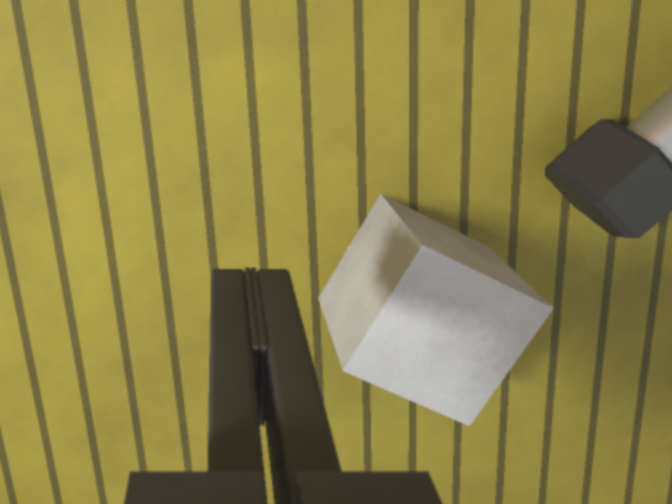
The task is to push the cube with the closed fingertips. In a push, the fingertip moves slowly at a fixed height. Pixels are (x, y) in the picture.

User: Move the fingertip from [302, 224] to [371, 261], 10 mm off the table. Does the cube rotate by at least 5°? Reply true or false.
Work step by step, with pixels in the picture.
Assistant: In the picture, it goes mostly right.
The center of mass is at [422, 302]. Projected to the push's height, it's at [408, 282].
The push's line passes through the center of mass.
Pushing right, through the center of mass, slides it with almost no turn.
Answer: false
